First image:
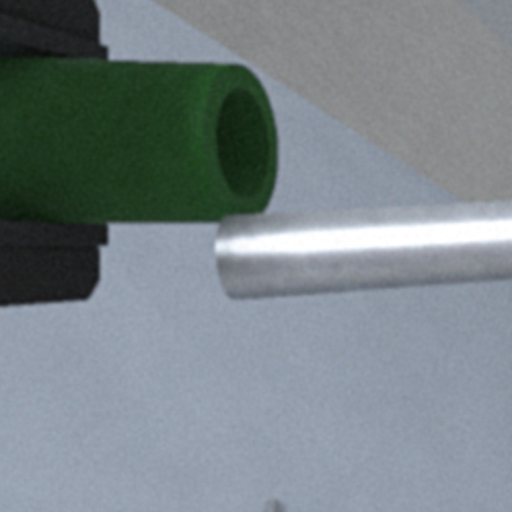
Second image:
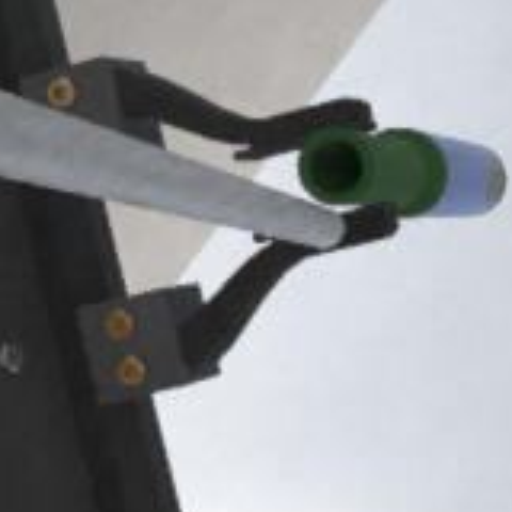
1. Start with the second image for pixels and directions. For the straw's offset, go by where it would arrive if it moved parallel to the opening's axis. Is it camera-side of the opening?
No.
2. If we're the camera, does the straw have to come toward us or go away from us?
toward us
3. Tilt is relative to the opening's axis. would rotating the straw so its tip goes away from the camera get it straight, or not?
no
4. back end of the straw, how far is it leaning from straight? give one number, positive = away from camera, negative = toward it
-5°
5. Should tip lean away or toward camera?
toward
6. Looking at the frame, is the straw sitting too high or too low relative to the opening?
Too low
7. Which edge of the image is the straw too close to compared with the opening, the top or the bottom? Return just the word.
bottom
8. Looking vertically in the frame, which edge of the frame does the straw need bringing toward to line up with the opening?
The top edge
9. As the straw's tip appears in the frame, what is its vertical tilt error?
Tip tilted down
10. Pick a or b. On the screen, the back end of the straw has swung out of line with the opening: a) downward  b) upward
b
